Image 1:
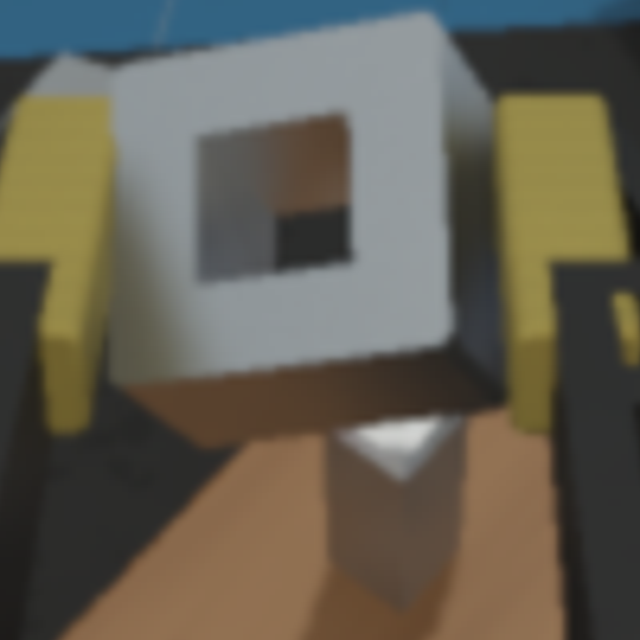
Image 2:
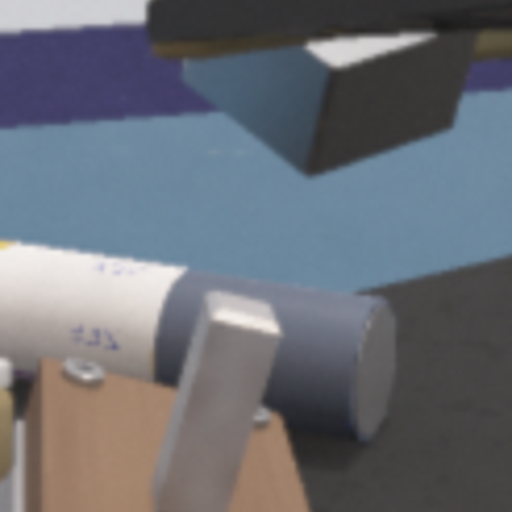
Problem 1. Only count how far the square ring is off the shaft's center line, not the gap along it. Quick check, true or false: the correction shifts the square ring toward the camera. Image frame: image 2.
False

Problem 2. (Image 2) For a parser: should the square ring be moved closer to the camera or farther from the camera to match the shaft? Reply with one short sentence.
It should be moved farther from the camera.

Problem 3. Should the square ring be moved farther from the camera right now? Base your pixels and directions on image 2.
Yes

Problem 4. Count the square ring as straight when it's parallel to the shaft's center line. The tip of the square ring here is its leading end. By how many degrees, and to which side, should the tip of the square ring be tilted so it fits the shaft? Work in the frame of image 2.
3° to the left

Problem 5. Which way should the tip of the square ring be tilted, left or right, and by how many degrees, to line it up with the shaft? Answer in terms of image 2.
Left, 3 degrees

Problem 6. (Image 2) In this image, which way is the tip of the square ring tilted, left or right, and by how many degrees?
Right, 3 degrees

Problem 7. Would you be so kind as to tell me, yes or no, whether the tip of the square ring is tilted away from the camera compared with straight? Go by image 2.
Yes

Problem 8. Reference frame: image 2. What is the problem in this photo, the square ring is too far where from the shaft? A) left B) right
B
